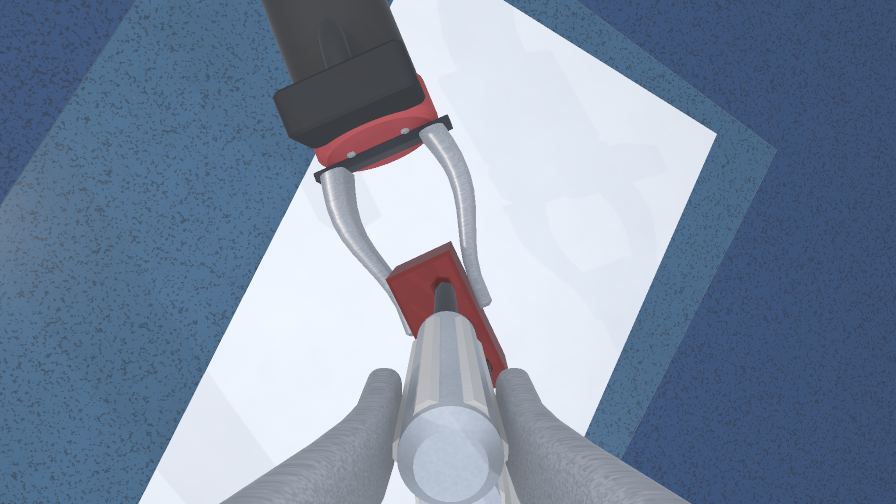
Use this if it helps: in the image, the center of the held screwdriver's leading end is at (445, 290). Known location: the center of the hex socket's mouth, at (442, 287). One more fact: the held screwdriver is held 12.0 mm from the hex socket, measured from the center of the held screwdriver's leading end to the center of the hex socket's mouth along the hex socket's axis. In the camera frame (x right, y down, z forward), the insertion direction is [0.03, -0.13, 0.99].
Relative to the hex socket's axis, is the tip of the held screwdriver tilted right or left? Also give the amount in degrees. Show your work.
Tip at (445, 290)
50 mm back along its center line: (445, 315)
If it were straight, that would be at (440, 318)
The difference has a component of 5.5 px right
At about 2.63 px/mm, that's 5.5 / 2.63 = 2.1 mm
Its tail end leans asin(2.1 / 50) = 2° that way, so its tip points left
Final answer: Left, 2°
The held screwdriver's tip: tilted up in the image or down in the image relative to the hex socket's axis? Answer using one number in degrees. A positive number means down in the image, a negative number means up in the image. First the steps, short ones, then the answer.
Tip at (445, 290)
50 mm back along its center line: (445, 315)
If it were straight, that would be at (440, 318)
The difference has a component of 2.8 px up in the image
At about 2.56 px/mm, that's 2.8 / 2.56 = 1.1 mm
Its tail end leans asin(1.1 / 50) = 1° that way, so its tip points down in the image
Final answer: 1
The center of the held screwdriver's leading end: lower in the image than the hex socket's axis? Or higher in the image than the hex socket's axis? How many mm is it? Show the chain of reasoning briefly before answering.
Tip at (445, 290), hex socket at (442, 287)
Gap along the axis ≈ 12.0 mm
Pushed straight in, it lands at (446, 285)
Its miss has a component of 1.2 px up in the image
Scale that way ≈ 1.96 px/mm
Offset = 1.2 / 1.96 = 0.6 mm
Final answer: Higher, 0.6 mm
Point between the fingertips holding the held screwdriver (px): (448, 398)
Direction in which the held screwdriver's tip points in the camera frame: [-0.01, -0.11, 0.99]
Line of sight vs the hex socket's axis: 12°
